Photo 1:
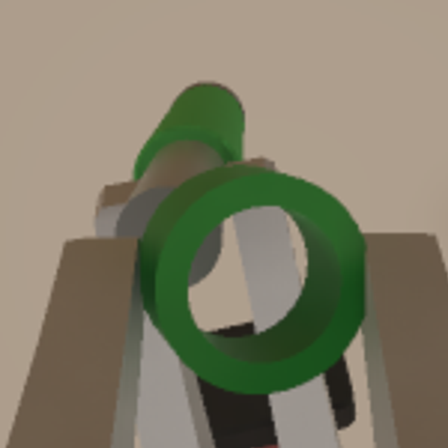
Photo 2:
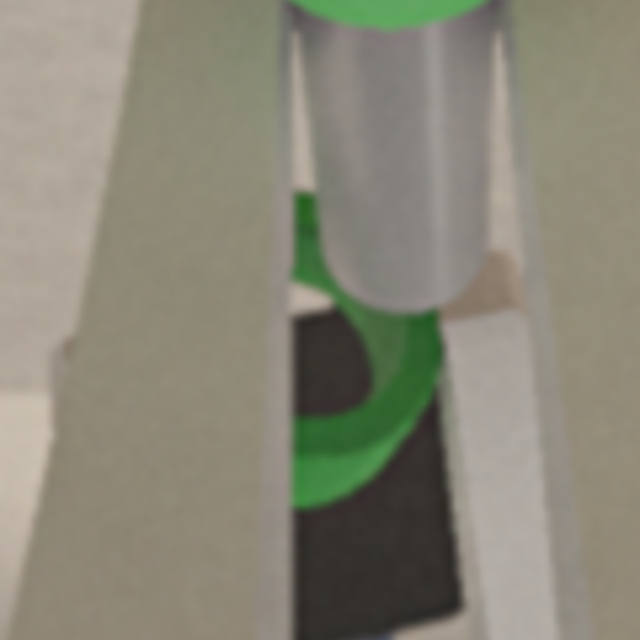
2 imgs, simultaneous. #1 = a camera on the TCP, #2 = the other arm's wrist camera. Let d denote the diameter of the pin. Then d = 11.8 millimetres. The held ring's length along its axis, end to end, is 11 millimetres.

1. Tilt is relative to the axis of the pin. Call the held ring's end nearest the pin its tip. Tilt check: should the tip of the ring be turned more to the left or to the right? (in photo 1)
right
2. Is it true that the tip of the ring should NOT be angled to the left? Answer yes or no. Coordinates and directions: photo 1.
yes
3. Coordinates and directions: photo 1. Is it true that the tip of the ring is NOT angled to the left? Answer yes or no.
no
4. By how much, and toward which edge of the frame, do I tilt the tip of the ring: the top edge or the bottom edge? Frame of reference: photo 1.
4° toward the top edge
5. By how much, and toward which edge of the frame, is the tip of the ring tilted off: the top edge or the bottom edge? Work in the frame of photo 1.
4° toward the bottom edge
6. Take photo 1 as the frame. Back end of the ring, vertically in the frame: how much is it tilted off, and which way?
4°, up
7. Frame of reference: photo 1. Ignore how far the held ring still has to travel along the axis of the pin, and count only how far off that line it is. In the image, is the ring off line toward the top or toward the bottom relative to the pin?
Toward the bottom
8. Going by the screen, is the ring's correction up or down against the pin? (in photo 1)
The correction is up on the screen.
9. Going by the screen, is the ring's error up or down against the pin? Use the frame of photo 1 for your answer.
The error is down on the screen.
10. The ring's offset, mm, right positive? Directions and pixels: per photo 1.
7.7 mm
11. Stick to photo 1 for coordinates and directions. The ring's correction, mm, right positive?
-7.7 mm
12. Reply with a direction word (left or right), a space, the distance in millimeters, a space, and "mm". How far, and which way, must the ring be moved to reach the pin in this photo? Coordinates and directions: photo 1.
left 7.7 mm
